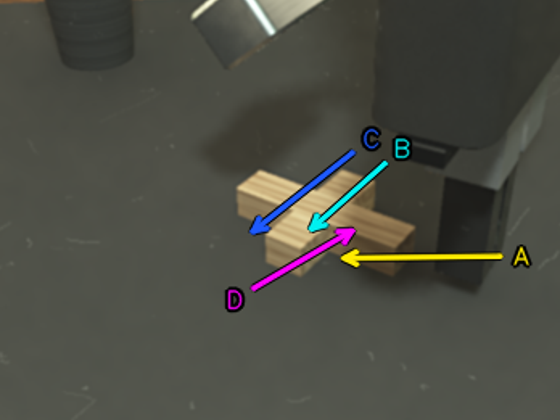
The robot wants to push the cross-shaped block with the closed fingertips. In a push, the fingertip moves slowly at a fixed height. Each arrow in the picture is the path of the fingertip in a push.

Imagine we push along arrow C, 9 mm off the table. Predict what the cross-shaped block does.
It slides, and turns counterclockwise by about 60° (seen from above).
